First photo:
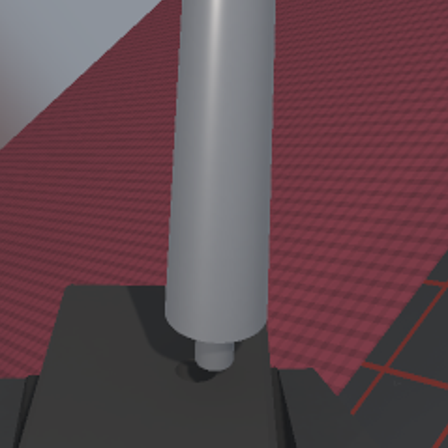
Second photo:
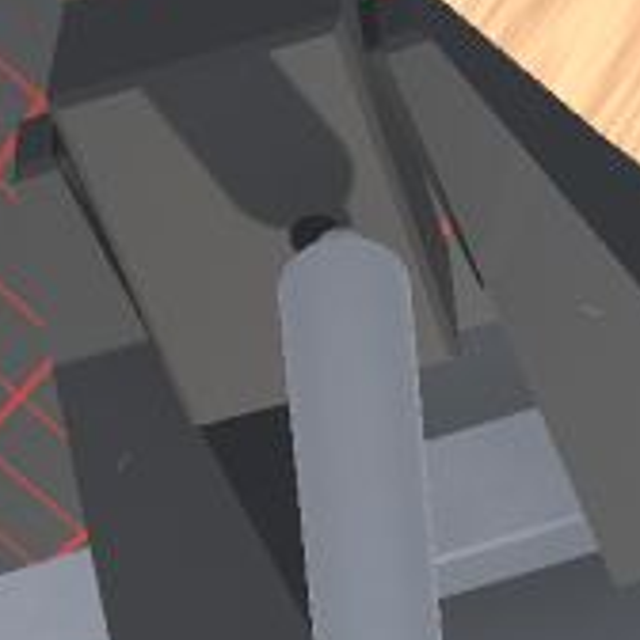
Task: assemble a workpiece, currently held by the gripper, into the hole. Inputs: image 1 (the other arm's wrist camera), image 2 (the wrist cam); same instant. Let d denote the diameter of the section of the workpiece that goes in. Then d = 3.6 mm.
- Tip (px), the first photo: (214, 359)
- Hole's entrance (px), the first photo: (196, 369)
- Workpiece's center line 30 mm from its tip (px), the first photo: (226, 57)
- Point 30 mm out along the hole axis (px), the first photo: (199, 65)
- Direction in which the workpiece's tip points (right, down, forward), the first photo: [-0.02, 0.94, 0.35]
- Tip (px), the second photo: (340, 247)
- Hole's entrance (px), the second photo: (316, 237)
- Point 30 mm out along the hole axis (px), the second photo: (320, 503)
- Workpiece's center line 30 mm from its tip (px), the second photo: (367, 535)
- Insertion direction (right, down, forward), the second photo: [-0.05, -0.53, 0.85]
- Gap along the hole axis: 1.5 mm
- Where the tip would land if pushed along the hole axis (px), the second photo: (339, 236)
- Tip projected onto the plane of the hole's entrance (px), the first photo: (213, 373)
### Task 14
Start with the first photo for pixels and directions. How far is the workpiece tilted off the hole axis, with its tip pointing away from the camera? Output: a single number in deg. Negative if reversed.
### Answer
3
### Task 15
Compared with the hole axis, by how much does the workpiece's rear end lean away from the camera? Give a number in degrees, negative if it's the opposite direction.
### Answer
-3
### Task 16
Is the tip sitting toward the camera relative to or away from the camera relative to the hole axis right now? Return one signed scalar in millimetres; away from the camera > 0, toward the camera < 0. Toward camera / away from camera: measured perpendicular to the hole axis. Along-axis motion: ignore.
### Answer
-0.5
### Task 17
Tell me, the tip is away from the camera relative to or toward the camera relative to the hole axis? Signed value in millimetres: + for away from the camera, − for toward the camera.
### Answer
-0.5
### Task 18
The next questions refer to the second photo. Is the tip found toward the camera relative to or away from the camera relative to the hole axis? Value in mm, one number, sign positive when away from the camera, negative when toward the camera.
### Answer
0.0
